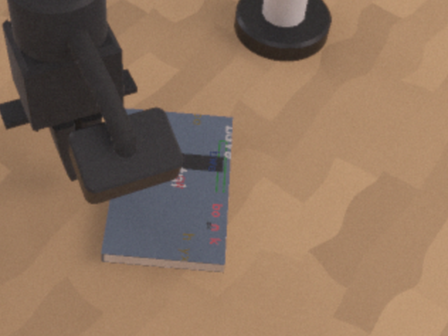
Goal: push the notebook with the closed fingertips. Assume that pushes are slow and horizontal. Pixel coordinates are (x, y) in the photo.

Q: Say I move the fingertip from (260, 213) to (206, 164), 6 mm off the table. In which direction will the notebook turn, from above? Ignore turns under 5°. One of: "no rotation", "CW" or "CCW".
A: CCW
